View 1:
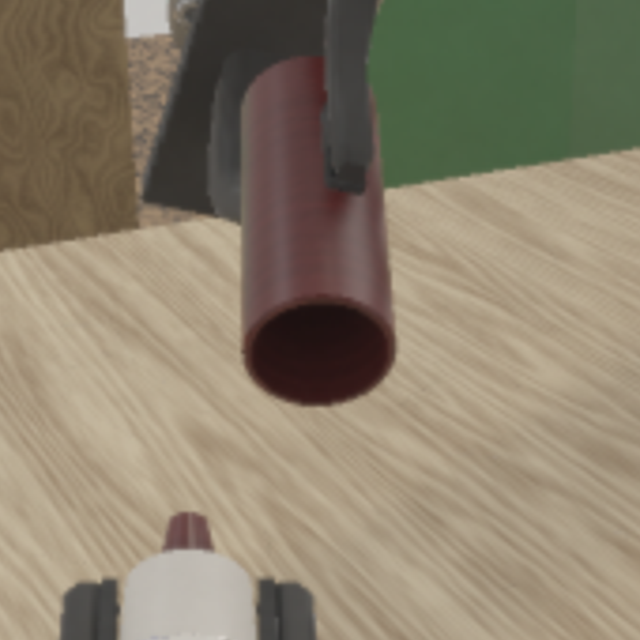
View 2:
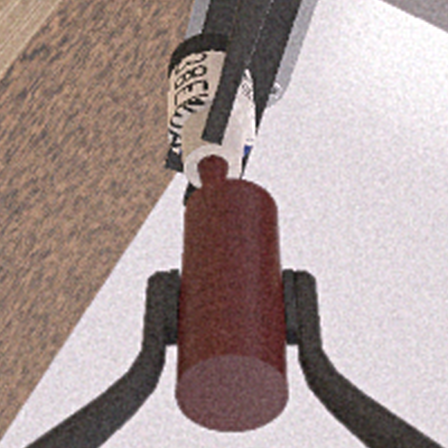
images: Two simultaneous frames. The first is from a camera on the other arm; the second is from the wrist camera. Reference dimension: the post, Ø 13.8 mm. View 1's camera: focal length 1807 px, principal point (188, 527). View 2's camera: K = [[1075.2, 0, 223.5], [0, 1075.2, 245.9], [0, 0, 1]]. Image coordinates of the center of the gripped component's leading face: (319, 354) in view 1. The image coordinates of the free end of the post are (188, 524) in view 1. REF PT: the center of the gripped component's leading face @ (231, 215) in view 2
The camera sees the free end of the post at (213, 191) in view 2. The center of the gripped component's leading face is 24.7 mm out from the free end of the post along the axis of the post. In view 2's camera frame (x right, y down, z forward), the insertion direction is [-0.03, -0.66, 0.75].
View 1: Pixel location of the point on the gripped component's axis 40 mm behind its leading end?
(309, 130)
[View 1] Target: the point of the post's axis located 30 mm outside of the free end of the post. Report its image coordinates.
(188, 314)
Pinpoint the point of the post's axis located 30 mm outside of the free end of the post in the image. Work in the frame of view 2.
(216, 292)
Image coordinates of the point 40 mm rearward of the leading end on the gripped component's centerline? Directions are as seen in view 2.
(231, 378)
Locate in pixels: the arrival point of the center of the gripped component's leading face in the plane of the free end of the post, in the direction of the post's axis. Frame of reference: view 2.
(227, 135)
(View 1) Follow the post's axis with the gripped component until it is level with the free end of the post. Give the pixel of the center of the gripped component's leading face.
(330, 529)
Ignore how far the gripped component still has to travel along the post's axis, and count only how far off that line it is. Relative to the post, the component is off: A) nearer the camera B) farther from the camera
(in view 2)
A
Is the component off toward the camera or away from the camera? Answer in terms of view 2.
toward the camera
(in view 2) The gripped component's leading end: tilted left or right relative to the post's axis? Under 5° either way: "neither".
neither
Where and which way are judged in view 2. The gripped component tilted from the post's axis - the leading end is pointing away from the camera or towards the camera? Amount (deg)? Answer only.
Away, 1°
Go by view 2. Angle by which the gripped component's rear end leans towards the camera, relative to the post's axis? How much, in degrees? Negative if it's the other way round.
1
